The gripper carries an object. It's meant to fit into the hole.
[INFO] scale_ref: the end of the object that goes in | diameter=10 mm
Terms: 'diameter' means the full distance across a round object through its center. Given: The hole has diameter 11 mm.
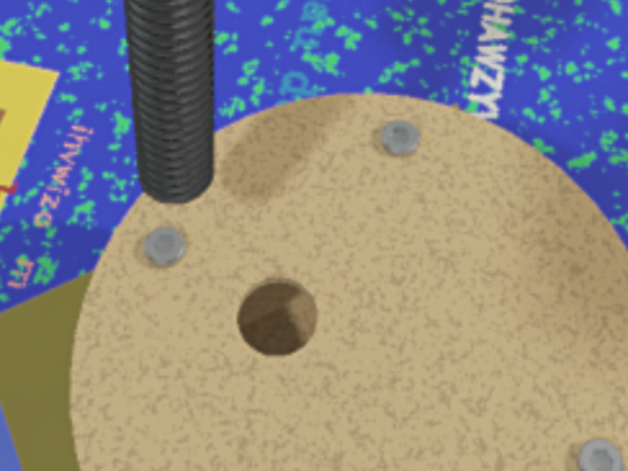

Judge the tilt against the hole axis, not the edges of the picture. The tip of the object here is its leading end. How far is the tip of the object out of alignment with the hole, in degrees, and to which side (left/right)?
2 degrees, left

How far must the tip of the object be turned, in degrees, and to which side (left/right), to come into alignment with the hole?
2 degrees, right

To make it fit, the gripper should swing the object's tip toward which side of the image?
Right

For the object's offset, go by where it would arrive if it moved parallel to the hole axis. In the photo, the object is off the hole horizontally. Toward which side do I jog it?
The right side

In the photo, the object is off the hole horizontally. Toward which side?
The left side

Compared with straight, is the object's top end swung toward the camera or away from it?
The top end is swung away from the camera.

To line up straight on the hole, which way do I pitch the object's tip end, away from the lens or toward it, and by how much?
Away from the lens, 4°

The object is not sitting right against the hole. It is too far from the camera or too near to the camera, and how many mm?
Too far from the camera, by 10.0 mm.

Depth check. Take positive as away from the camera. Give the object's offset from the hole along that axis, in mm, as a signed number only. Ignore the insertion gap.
+10.0

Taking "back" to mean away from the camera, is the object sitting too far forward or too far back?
too far back
